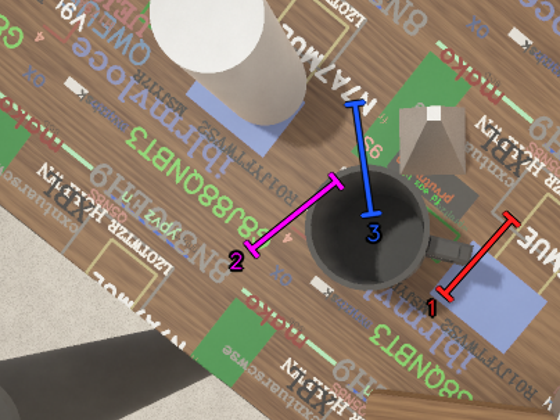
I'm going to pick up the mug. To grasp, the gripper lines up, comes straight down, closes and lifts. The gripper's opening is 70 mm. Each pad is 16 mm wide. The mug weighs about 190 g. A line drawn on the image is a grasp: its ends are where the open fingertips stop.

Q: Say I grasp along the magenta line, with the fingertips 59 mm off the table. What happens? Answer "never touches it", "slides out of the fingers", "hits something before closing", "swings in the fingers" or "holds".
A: hits something before closing
